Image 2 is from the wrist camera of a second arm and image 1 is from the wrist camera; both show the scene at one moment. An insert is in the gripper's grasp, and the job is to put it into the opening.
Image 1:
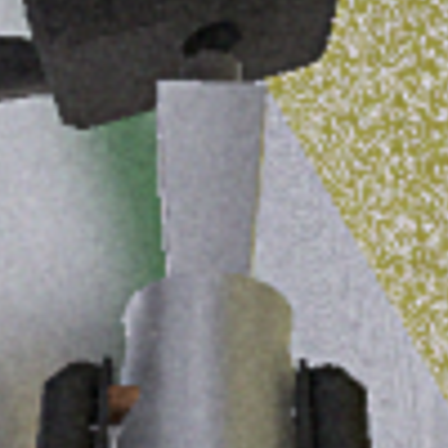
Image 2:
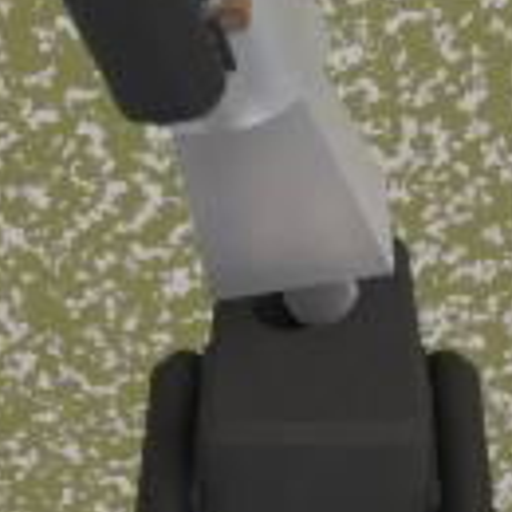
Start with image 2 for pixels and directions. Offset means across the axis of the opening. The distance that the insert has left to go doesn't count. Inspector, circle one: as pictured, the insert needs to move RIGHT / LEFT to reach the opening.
Left

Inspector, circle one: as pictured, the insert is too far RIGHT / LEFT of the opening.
Right

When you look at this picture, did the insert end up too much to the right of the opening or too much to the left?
right

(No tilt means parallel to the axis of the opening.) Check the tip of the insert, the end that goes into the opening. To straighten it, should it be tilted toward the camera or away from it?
Toward the camera

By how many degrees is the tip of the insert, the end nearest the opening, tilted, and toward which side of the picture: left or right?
13° to the right

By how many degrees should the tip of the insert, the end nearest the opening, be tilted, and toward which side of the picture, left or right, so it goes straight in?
13° to the left

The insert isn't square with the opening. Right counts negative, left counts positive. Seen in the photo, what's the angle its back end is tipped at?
13°
